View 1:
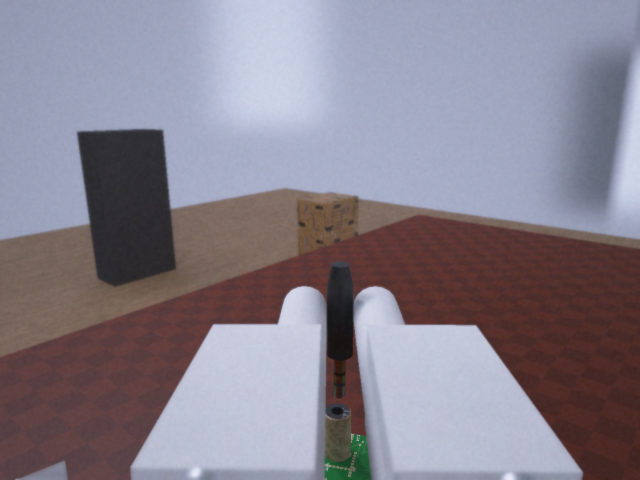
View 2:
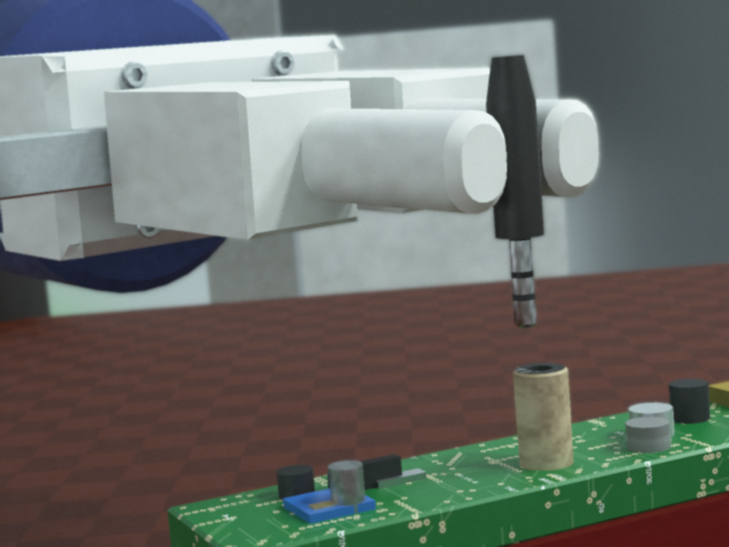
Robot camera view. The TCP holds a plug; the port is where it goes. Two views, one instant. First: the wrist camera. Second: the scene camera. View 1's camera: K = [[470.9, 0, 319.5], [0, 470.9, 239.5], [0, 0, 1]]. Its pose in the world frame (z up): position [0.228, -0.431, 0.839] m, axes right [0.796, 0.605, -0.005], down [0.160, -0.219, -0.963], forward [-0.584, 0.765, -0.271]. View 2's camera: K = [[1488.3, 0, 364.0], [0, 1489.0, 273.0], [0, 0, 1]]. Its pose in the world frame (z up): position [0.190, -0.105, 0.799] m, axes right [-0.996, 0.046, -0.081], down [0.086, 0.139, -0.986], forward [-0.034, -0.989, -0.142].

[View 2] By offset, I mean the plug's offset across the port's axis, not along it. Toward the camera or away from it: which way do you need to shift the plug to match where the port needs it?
Toward
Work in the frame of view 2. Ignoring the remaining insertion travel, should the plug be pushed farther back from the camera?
No.
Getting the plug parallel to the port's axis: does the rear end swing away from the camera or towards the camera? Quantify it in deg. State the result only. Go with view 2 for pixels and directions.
0.0°
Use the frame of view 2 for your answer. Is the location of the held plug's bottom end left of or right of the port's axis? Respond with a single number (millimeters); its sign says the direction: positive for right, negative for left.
-1.8
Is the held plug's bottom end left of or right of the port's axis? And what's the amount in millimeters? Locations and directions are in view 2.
Left, 1.8 mm
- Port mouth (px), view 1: (337, 411)
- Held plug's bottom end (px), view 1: (339, 396)
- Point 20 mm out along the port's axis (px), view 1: (337, 352)
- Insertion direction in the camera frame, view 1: [0.01, 0.96, 0.27]
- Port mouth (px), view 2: (540, 368)
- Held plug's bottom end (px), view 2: (525, 326)
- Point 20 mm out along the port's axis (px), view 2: (531, 240)
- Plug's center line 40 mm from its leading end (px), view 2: (508, 65)
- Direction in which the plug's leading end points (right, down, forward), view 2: [0.08, 0.99, 0.14]
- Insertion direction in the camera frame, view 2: [0.08, 0.99, 0.14]
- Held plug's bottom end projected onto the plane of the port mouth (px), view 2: (528, 367)
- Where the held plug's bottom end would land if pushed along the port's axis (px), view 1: (339, 415)
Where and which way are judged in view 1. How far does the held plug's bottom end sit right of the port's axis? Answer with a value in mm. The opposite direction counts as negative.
0.6
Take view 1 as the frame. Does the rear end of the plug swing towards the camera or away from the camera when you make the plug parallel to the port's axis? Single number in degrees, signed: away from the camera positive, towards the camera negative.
0.0
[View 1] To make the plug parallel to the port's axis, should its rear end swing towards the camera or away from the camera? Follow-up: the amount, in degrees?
0.0°
